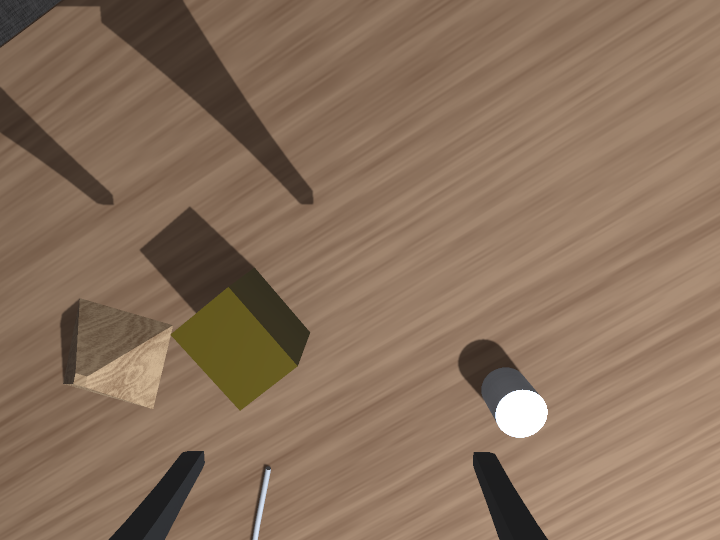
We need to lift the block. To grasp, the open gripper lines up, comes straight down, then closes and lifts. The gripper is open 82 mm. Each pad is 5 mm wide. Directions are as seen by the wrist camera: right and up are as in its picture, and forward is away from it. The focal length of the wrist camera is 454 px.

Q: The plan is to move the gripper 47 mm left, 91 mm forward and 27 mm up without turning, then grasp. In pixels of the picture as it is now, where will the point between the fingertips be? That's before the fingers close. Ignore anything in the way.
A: (254, 330)

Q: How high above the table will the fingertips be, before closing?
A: 14 mm

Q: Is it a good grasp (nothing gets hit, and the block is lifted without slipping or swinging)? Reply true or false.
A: true

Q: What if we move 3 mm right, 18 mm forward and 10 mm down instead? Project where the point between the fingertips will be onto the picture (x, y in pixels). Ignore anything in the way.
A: (348, 466)
